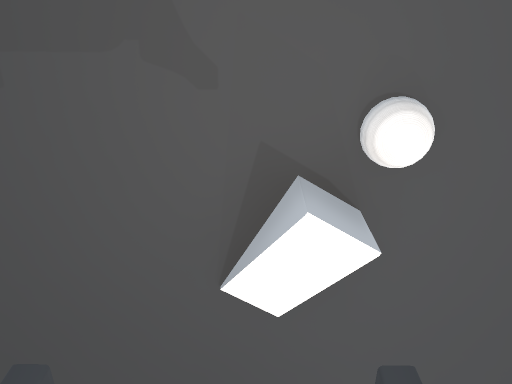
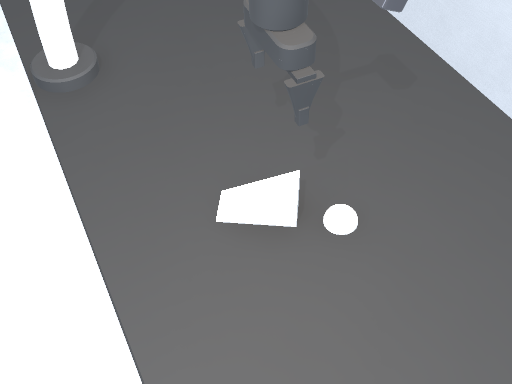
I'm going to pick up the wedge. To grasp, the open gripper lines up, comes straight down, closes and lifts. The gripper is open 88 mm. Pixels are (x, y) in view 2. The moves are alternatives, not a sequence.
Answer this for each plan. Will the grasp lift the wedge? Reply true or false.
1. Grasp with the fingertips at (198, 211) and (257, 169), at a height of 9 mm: false
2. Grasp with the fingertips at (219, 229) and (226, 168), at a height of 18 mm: false
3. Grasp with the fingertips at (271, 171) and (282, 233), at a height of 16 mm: true
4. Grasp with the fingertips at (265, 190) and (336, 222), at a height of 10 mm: false
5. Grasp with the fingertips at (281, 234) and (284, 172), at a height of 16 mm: true
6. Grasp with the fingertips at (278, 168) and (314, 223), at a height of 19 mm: false
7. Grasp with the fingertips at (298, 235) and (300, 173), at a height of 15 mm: true
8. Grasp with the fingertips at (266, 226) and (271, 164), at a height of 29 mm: true
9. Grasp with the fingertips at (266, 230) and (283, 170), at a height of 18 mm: true
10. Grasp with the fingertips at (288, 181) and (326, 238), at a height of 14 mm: false
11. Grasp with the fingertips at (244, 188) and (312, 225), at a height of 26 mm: false
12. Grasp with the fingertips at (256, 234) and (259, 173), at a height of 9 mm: true
